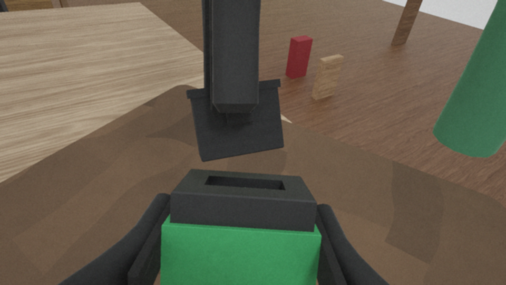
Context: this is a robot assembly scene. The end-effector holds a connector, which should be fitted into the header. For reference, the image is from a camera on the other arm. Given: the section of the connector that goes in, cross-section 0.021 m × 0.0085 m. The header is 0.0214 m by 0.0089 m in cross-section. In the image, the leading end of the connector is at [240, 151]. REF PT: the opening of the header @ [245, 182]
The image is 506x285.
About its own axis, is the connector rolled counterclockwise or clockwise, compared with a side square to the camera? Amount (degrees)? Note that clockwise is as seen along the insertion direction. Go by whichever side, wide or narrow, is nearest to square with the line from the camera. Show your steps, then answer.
Across its leading end, its midline runs from [200, 159] to [278, 145]
Square to the camera, that would run from [200, 157] to [280, 146]
So it's rolled about 11° counterclockwise
So: 11° counterclockwise
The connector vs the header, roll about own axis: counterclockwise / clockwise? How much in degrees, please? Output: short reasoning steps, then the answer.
Across its leading end, its midline runs from [200, 159] to [278, 145]
Matched to the header, that would run from [201, 156] to [280, 146]
So it's rolled about 14° counterclockwise
So: 14° counterclockwise
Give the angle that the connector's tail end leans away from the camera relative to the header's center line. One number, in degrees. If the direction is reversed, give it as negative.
-1
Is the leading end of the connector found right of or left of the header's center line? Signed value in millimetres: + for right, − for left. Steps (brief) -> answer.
Leading end at [240, 151], header at [245, 182]
Gap along the axis ≈ 9.1 mm
Pushed straight in, it lands at [238, 185]
Its miss has a component of 6.4 px left
Scale that way ≈ 3.69 px/mm
Offset = 6.4 / 3.69 = 1.7 mm
So: -1.7
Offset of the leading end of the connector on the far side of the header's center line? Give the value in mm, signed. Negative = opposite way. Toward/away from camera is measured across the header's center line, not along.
-3.1
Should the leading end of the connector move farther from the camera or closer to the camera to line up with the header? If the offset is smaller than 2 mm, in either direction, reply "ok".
Farther
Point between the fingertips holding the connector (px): [227, 110]
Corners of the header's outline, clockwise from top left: [209, 175], [282, 180], [285, 190], [204, 184]
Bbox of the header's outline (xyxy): [204, 175, 285, 190]
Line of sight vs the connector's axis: 78°
